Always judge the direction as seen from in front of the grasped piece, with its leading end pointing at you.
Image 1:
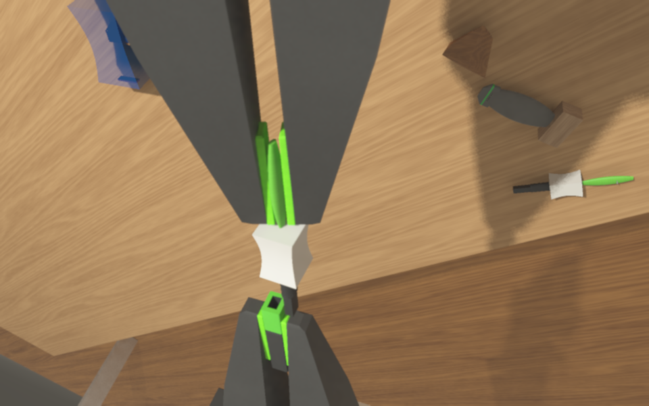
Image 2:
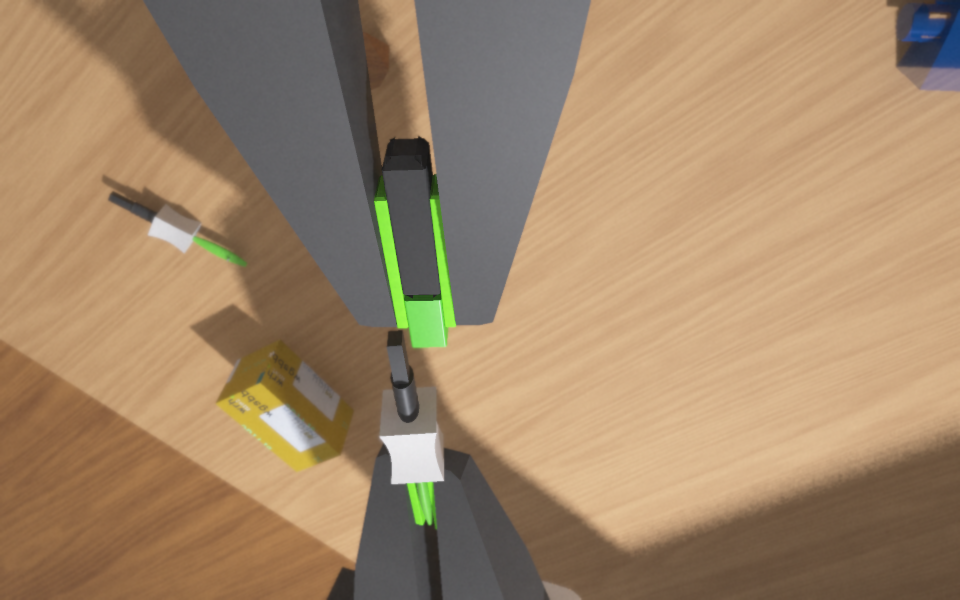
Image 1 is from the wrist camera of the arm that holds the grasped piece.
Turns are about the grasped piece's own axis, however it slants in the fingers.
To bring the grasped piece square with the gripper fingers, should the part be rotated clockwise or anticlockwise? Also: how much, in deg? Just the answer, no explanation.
21° clockwise

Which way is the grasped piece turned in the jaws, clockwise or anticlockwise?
anticlockwise
